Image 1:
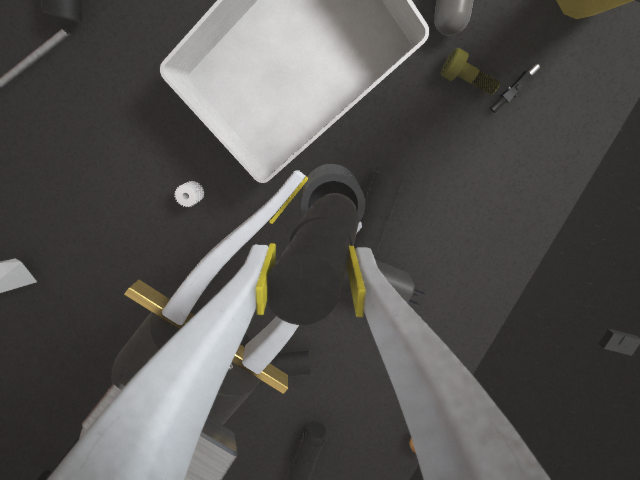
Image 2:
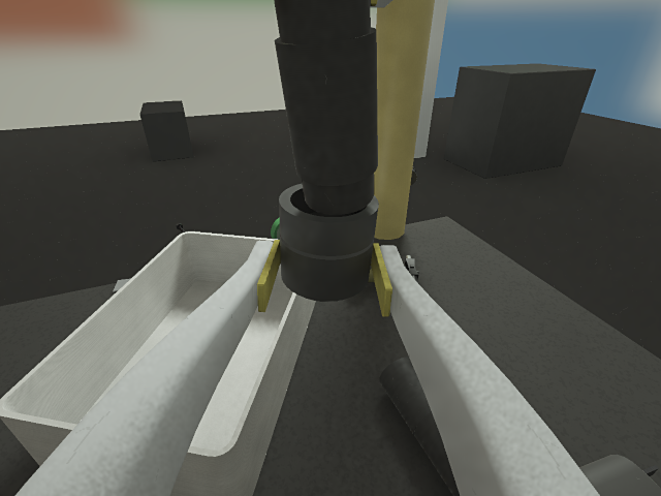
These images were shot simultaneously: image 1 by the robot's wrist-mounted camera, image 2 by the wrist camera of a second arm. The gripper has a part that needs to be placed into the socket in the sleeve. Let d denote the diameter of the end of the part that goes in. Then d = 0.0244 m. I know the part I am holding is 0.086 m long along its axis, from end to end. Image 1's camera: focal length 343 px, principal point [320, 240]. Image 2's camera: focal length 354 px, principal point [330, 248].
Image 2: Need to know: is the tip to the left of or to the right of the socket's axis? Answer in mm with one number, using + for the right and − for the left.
4
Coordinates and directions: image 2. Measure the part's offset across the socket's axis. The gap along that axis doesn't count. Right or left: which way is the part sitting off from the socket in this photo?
right
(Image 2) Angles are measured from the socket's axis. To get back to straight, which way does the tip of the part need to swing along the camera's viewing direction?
Toward the camera
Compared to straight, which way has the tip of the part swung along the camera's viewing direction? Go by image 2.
Away from the camera
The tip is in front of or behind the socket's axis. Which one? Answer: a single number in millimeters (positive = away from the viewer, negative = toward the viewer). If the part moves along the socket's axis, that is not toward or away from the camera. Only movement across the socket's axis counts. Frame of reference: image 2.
-2
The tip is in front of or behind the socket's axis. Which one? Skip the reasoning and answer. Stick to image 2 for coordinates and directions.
in front
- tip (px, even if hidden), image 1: [335, 214]
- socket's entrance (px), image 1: [333, 205]
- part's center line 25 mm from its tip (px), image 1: [328, 229]
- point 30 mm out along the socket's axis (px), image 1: [336, 223]
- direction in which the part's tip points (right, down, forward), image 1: [0.17, -0.36, 0.92]
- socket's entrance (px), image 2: [329, 199]
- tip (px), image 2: [339, 196]
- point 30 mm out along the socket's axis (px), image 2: [333, 111]
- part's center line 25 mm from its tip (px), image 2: [333, 125]
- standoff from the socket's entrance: 2 mm
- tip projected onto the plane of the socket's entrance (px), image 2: [339, 202]
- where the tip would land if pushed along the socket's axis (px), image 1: [335, 212]
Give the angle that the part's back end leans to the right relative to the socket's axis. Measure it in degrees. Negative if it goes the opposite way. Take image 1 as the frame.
-10
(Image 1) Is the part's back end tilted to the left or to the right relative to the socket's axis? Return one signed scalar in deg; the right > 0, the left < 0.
-10
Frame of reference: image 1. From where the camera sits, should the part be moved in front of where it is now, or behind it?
in front
